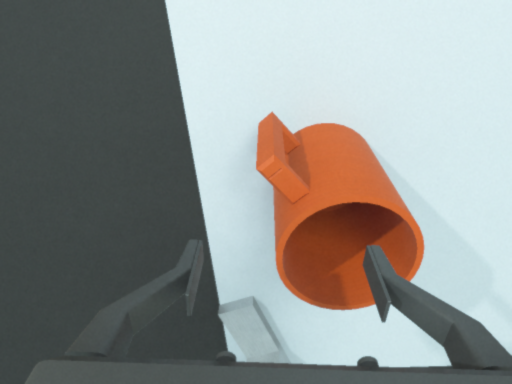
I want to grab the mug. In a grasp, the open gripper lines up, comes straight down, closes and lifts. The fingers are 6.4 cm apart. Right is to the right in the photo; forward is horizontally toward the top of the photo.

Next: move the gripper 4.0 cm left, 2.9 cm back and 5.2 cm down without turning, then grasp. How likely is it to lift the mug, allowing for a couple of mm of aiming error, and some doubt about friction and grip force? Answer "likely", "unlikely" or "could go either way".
unlikely

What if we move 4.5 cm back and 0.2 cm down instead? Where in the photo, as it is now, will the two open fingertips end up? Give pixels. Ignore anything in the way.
(210, 322) and (348, 327)

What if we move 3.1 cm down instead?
(213, 207) and (348, 211)

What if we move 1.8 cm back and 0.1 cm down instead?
(206, 280) and (357, 285)

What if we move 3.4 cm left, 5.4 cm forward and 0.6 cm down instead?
(94, 113) and (281, 118)

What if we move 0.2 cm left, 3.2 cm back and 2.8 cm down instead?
(211, 263) and (337, 267)

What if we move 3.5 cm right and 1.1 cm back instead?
(289, 272) and (446, 277)

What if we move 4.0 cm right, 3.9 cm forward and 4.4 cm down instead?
(301, 119) and (445, 123)
